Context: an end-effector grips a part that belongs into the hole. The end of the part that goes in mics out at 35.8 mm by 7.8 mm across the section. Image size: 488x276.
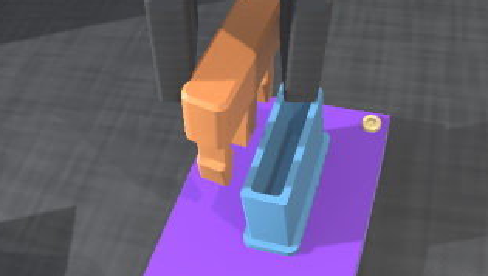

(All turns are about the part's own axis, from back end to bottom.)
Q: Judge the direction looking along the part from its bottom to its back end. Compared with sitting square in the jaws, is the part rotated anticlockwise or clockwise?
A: Anticlockwise
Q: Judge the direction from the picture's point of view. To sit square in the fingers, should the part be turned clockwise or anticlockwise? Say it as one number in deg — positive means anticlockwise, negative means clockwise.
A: 22
